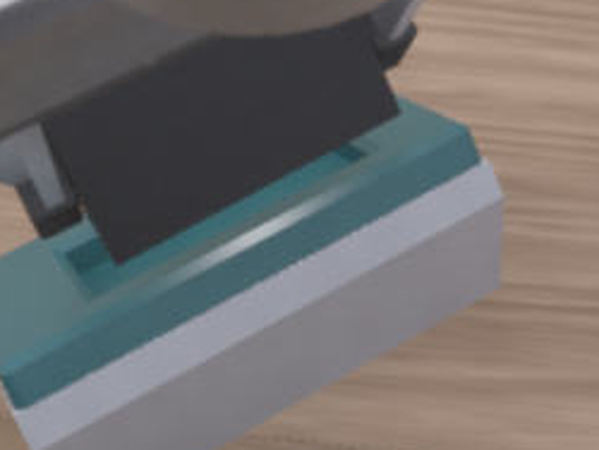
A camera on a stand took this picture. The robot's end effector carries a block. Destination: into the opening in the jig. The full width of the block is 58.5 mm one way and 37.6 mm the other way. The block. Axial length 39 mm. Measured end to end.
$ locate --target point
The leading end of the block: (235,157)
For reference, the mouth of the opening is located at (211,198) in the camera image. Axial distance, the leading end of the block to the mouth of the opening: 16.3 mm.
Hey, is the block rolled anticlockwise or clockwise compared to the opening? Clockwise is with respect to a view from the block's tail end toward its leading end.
clockwise
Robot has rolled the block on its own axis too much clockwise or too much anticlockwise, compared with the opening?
clockwise
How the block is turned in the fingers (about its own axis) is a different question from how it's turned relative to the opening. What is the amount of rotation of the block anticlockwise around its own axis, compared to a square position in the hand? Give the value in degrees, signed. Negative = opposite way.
+0.1
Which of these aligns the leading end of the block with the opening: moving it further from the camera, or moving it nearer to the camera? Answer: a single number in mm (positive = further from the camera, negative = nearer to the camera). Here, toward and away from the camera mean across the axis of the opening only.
+35.0
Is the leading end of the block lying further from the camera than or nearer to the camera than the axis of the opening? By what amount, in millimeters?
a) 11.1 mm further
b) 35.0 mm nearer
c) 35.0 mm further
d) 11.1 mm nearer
b
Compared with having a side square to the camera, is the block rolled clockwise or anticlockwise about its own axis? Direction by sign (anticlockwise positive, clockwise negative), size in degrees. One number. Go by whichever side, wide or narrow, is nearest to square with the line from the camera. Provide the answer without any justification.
+6.6
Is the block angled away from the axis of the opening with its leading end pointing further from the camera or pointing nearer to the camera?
further
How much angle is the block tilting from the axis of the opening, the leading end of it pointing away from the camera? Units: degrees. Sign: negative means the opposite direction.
+6.8
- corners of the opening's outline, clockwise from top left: (59,245), (311,116), (372,149), (94,295)
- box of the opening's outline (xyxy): [59, 116, 372, 295]
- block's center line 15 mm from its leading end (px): (204,91)
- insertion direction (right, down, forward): [0.36, 0.90, 0.25]
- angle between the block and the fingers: 59.2°
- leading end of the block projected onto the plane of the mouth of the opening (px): (268,231)
